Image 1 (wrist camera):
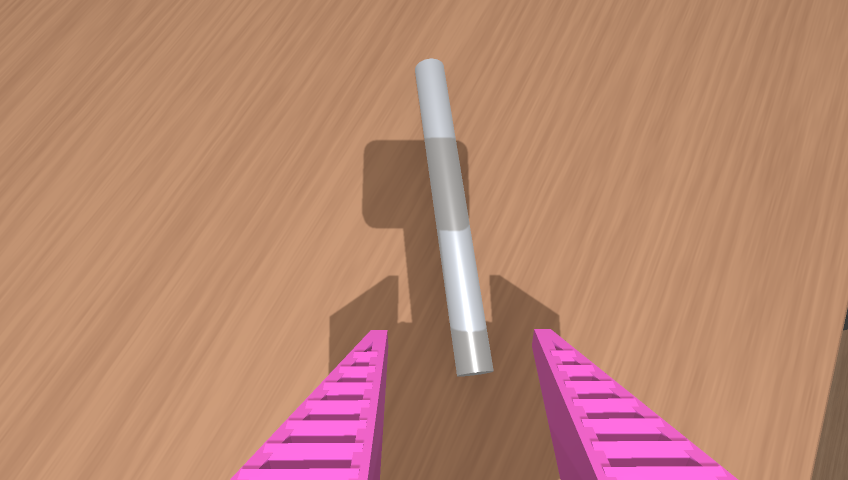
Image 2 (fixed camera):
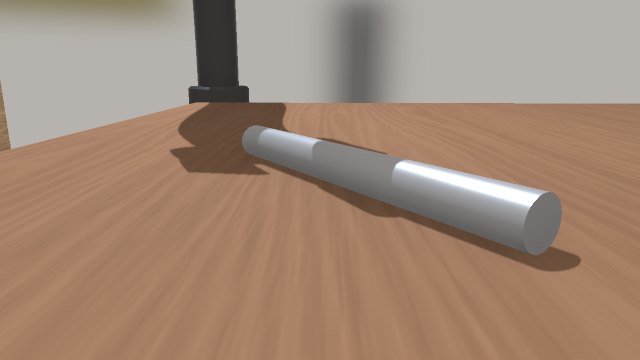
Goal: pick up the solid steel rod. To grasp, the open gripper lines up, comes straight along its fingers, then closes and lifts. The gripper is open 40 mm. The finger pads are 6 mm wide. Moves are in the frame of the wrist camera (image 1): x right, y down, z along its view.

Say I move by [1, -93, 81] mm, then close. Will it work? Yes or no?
No

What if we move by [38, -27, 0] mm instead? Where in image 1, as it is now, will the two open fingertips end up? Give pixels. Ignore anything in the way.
[526, 241] and [671, 240]

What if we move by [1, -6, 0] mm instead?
[390, 316] and [535, 315]

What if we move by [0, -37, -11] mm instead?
[384, 201] and [542, 200]

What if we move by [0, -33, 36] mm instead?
[395, 224] and [510, 223]

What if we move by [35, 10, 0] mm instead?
[516, 375] and [661, 375]

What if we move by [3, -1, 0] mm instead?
[400, 335] and [545, 334]

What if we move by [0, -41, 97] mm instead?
[403, 210] and [487, 210]
